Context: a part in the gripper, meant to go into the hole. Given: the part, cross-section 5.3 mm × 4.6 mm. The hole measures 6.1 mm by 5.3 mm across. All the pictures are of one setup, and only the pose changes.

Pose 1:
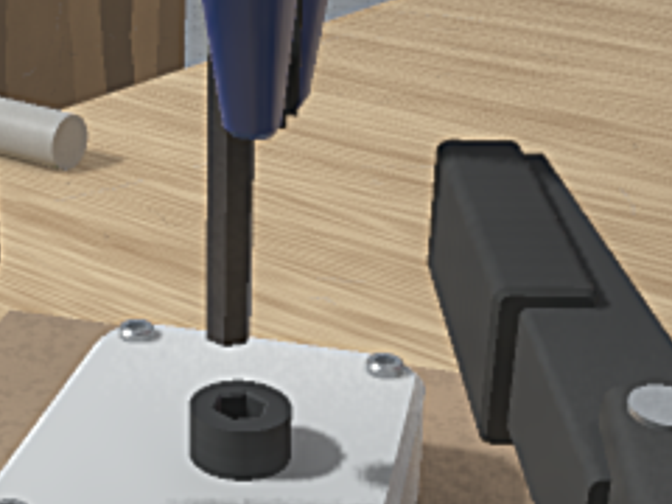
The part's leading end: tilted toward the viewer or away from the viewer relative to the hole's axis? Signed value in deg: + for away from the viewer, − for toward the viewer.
0
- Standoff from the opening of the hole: 11.2 mm

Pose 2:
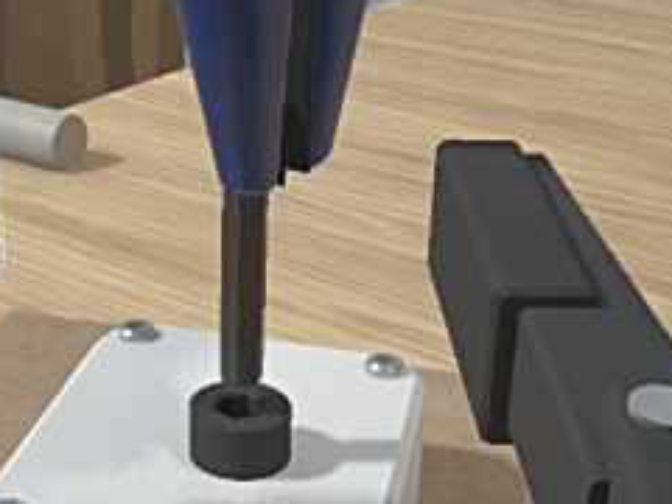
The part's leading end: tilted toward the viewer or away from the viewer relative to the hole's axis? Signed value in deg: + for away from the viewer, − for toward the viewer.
0
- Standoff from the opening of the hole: 3.5 mm

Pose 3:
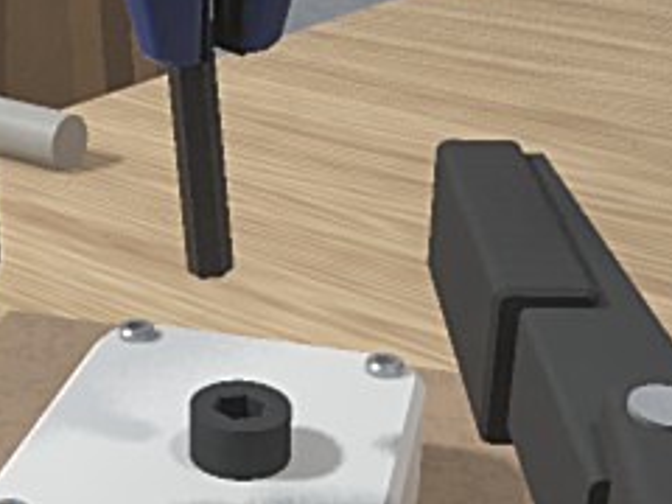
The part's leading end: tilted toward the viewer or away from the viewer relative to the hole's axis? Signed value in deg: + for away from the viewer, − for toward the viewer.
-3
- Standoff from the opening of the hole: 16.3 mm

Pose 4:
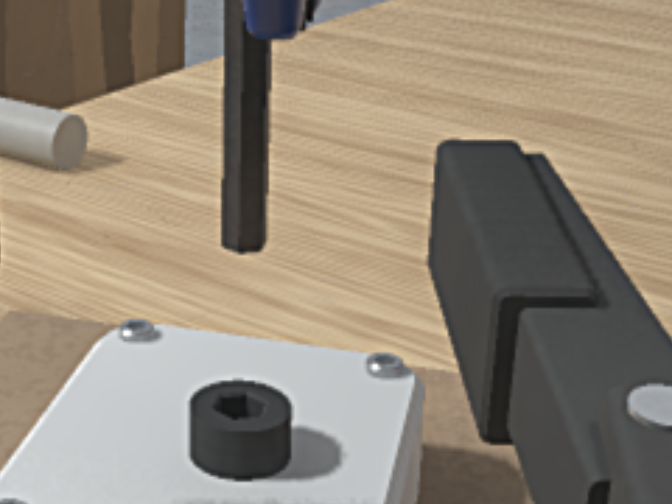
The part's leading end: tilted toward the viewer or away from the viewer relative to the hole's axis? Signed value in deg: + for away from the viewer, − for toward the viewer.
0
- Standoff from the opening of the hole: 19.8 mm

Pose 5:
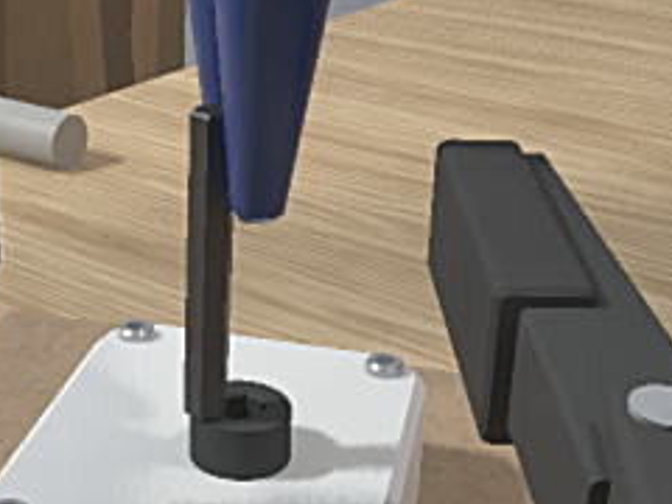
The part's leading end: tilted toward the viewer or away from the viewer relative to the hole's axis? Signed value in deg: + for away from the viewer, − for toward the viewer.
-1
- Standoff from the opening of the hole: 0.2 mm

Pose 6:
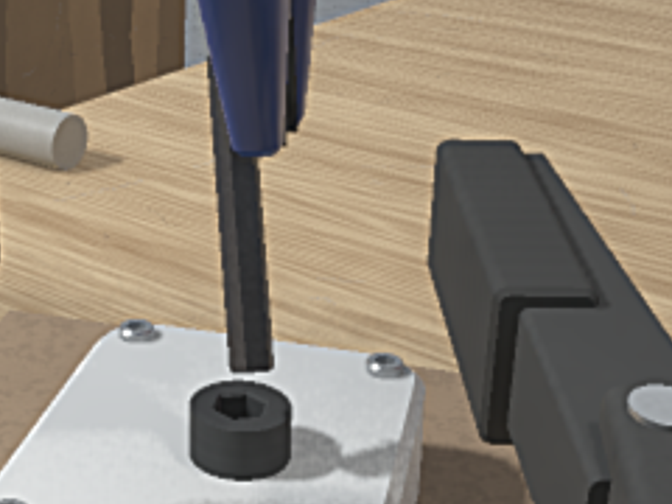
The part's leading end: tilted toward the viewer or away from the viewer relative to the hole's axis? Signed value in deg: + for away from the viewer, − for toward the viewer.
-23
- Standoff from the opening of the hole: 6.2 mm

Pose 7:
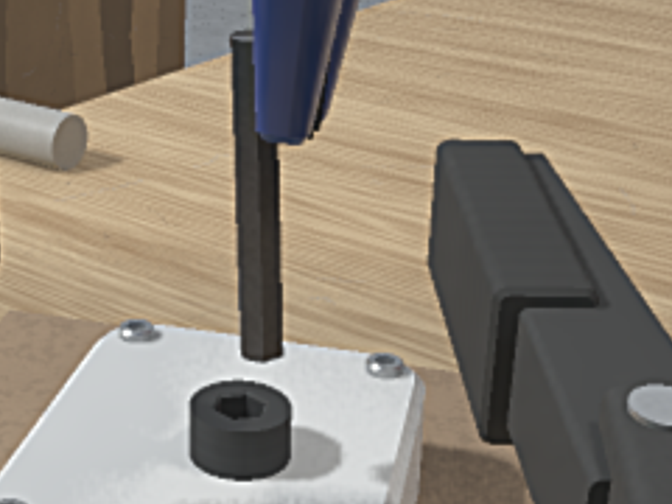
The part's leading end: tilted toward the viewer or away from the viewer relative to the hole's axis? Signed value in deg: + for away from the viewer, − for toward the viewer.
-3
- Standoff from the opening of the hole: 9.1 mm
